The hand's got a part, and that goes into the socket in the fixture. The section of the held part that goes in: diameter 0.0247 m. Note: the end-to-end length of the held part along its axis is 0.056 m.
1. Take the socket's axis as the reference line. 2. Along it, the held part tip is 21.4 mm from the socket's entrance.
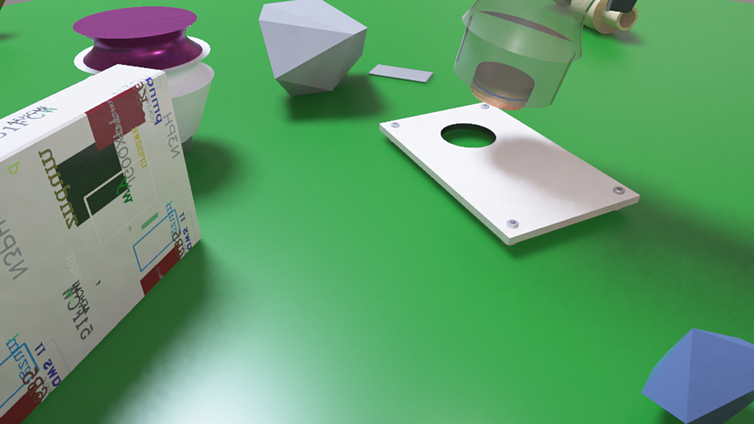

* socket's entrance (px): (468, 134)
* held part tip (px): (497, 96)
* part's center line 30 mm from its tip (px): (524, 27)
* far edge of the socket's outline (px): (470, 123)
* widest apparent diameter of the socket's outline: 56 px
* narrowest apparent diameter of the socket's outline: 25 px
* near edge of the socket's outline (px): (465, 147)
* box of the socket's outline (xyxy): [440, 122, 496, 148]
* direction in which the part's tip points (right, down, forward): [-0.22, 0.77, 0.60]
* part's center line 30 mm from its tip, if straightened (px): (508, 24)
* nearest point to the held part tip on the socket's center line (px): (473, 90)

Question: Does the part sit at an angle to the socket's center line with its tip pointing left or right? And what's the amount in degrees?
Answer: left, 12°

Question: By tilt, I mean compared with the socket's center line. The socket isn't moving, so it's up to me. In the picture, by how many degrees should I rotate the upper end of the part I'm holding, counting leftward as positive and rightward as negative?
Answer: 12°

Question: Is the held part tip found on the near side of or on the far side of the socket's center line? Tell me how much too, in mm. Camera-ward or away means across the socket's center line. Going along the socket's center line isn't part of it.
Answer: near side, 4.3 mm

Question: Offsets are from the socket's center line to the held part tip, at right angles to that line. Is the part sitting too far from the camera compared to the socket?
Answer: No
